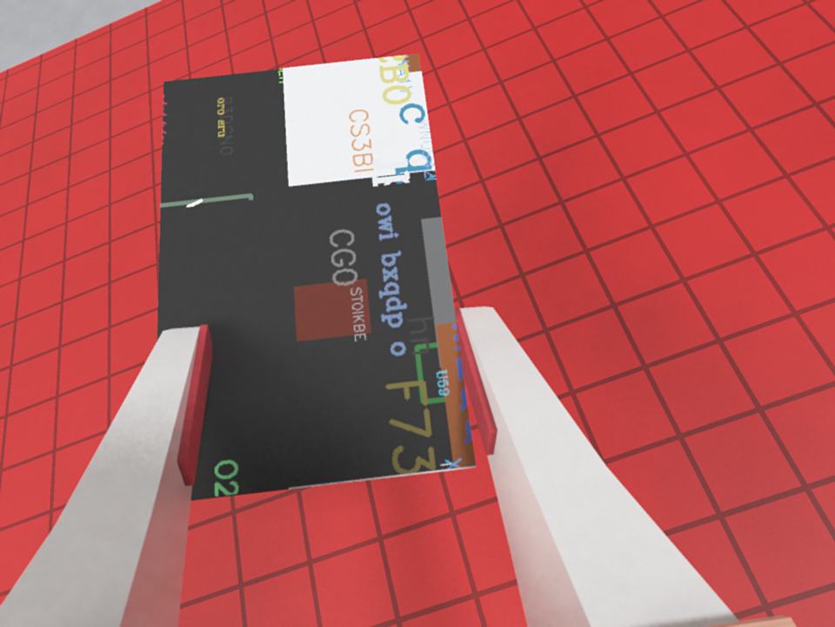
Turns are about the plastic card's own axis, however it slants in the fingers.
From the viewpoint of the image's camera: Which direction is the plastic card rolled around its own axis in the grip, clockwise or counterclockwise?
counterclockwise
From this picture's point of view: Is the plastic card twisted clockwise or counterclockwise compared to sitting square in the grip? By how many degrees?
counterclockwise, 7.1°
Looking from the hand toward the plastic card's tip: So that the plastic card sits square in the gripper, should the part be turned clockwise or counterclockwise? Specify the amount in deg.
clockwise, 7.1°
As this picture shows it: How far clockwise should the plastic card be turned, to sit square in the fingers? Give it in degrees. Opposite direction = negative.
7.1
